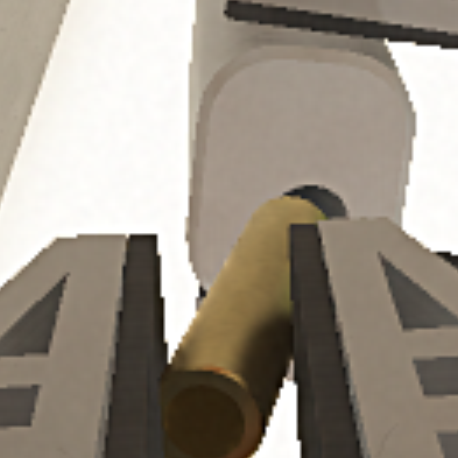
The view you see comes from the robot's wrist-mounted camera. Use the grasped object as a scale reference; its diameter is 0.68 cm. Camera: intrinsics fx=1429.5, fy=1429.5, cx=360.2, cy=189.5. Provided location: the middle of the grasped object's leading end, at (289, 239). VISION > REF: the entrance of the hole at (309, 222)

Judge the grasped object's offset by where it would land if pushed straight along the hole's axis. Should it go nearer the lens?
No

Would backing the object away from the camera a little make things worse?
No

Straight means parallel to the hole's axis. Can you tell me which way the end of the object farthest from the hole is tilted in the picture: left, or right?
Left

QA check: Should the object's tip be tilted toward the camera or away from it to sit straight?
The tip should be tilted 7° toward the camera.

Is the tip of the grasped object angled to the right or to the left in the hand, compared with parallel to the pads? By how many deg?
right, 12°
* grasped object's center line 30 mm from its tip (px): (211, 408)
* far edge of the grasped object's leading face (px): (295, 280)
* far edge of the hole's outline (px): (314, 259)
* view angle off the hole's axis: 23°
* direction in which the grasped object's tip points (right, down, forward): [0.10, -0.29, 0.95]

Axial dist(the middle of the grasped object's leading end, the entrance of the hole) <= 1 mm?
no
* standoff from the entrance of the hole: 14.7 mm
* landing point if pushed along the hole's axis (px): (279, 170)
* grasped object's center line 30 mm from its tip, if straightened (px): (320, 449)
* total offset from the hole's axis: 5.6 mm
